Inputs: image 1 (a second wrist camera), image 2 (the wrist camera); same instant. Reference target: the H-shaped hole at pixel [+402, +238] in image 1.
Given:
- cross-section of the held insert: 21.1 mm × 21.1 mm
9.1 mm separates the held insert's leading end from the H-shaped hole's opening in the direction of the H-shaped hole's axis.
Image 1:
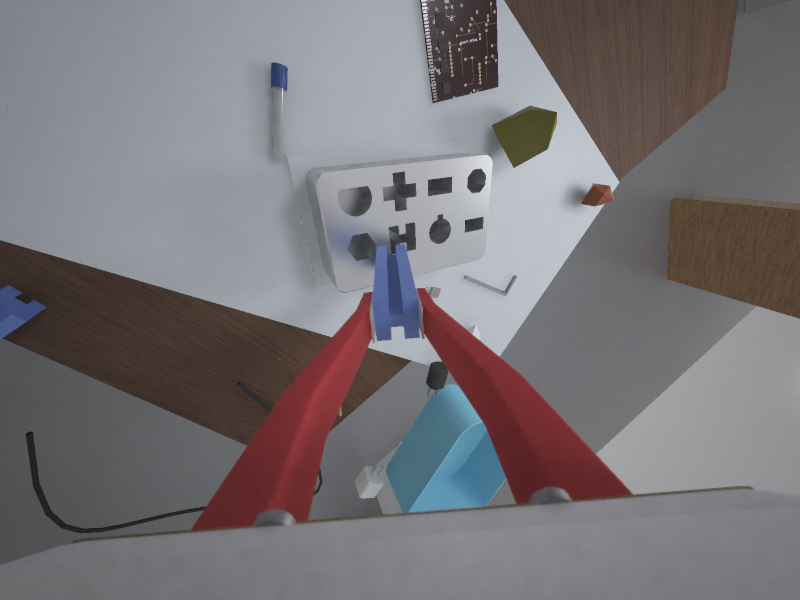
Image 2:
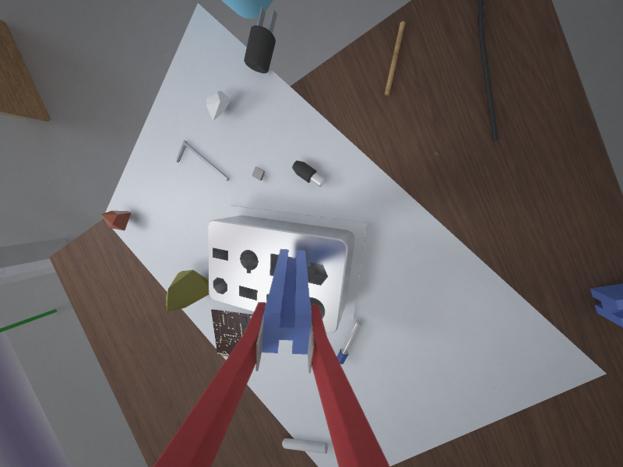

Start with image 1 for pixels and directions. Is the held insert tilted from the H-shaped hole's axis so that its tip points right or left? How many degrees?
Right, 21°
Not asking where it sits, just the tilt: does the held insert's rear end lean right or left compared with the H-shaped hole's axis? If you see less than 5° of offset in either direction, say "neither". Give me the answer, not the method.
Left
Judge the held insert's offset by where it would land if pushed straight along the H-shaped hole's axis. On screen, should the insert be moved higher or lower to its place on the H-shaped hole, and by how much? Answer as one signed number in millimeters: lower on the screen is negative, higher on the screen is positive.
+11.8 mm
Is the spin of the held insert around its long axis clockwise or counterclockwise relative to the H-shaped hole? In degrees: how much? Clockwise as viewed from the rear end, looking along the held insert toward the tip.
Clockwise, 1°
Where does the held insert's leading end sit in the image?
(391, 258)
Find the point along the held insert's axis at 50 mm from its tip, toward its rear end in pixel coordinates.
(394, 285)
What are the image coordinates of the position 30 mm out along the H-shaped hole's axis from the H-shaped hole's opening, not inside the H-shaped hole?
(420, 248)
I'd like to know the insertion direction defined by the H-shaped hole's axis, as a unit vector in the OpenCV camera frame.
[-0.40, -0.41, 0.82]
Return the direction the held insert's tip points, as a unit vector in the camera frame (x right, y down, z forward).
[-0.04, -0.45, 0.89]
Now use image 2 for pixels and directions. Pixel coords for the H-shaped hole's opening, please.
(280, 266)
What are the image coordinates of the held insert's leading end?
(291, 261)
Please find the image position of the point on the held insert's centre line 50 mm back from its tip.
(289, 289)
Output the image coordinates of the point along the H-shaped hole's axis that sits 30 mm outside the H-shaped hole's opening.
(264, 278)
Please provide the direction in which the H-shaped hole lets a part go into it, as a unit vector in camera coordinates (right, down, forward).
[0.32, -0.17, 0.93]
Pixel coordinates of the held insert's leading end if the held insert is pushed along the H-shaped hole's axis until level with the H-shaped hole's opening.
(295, 258)
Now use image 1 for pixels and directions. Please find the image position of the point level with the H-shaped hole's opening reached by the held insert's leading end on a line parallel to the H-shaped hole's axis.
(387, 255)
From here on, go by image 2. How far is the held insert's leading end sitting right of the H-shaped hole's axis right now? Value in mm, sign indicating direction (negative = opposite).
15.0
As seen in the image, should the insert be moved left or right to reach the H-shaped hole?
Left
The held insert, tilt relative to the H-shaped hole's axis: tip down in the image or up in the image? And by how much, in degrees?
Up, 3°
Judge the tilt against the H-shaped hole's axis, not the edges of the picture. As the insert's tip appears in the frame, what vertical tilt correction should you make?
Tip tilted down
